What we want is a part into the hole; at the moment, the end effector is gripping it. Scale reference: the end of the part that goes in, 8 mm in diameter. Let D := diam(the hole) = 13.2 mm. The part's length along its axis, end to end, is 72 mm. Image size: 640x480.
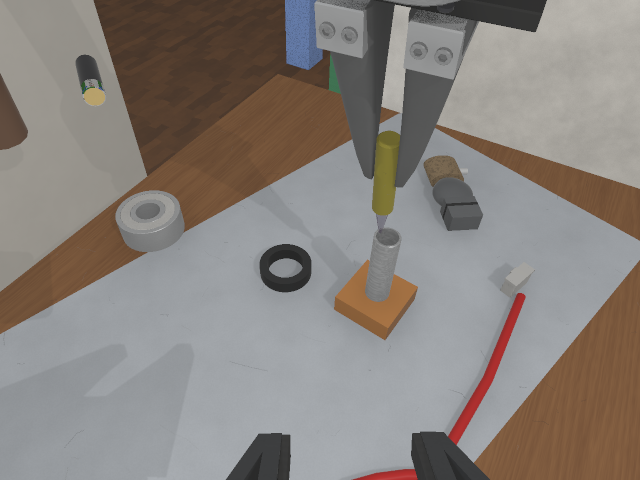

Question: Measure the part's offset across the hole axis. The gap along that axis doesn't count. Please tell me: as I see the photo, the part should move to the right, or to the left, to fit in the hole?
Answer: To the right

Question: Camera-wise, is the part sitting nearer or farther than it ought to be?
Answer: farther

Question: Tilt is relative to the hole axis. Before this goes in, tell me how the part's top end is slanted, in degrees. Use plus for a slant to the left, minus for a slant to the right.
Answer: +2.3°

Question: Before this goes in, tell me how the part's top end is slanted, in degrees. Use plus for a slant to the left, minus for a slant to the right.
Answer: +2.3°

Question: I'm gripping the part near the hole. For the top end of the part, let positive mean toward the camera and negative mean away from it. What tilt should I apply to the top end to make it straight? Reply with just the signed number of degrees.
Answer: -8.6
